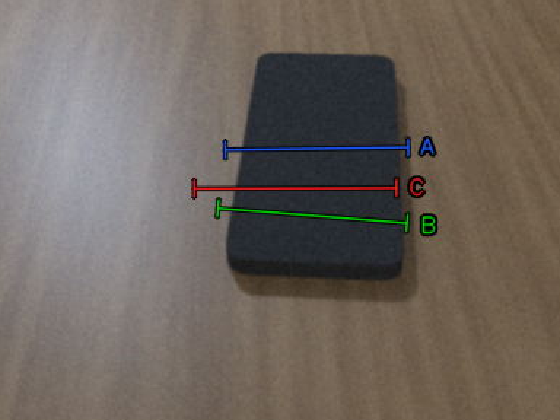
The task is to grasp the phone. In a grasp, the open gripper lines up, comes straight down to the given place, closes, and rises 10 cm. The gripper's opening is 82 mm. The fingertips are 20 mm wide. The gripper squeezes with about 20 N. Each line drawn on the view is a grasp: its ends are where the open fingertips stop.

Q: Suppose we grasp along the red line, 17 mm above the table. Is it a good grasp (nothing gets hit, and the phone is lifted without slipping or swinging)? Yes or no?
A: No
